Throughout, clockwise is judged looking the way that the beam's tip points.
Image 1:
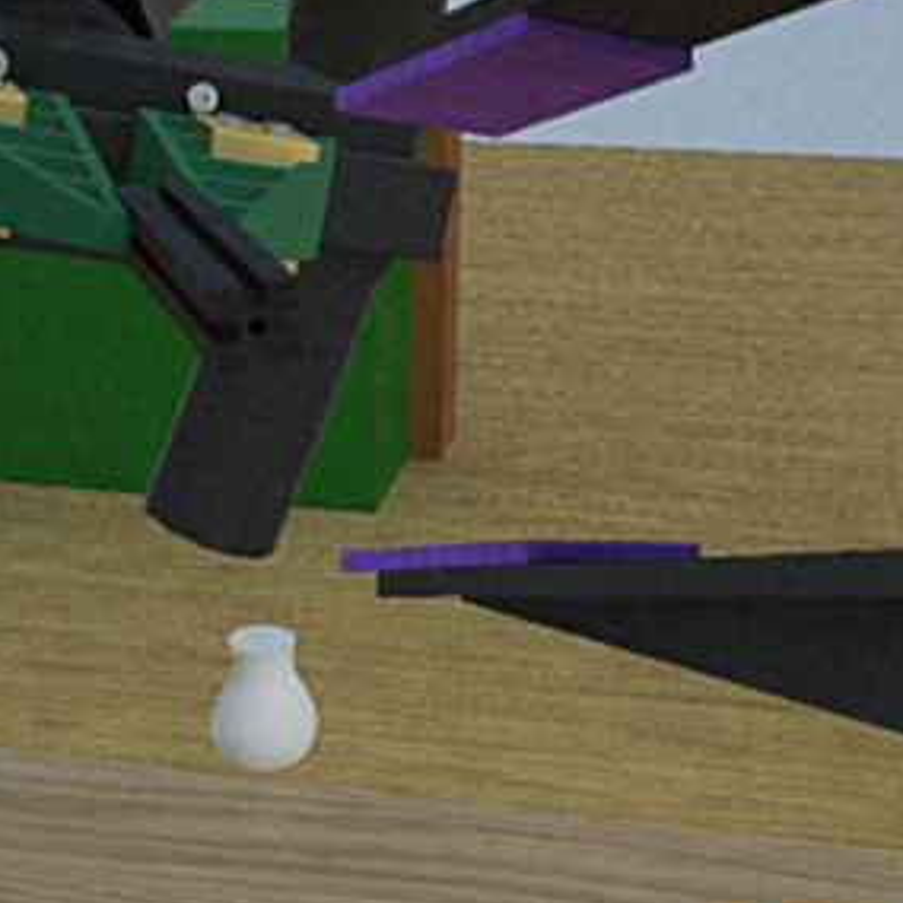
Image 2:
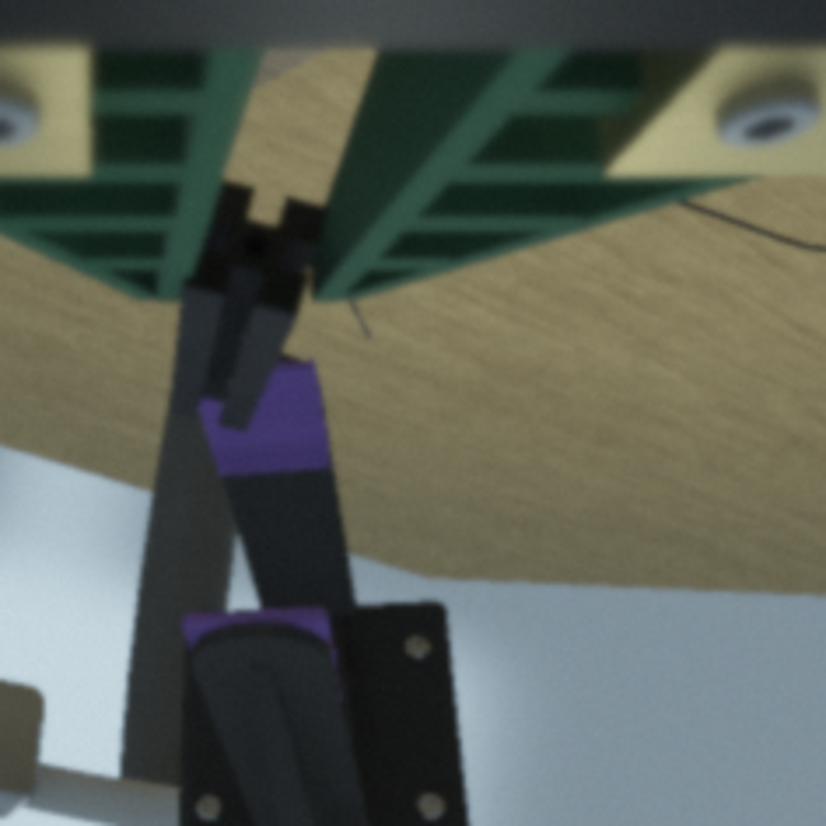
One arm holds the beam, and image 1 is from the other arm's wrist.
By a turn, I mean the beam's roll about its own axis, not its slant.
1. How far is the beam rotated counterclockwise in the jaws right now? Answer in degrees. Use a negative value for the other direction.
-16.6
